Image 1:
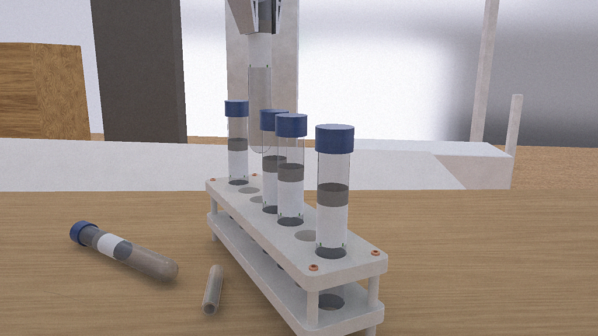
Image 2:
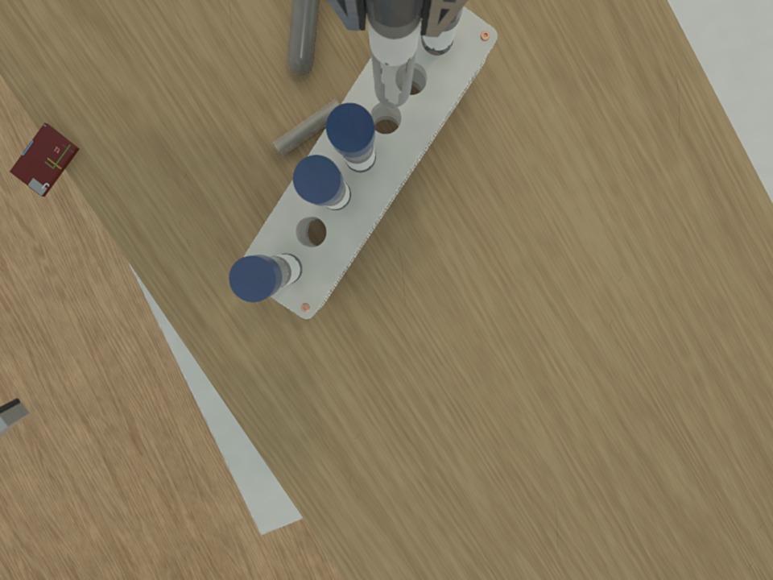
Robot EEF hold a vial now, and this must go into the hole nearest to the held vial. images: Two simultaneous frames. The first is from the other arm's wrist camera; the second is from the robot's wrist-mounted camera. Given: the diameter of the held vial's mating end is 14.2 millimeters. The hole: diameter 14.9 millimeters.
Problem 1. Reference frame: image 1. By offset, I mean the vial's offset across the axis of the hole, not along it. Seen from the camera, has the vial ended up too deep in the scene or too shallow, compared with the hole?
Too deep
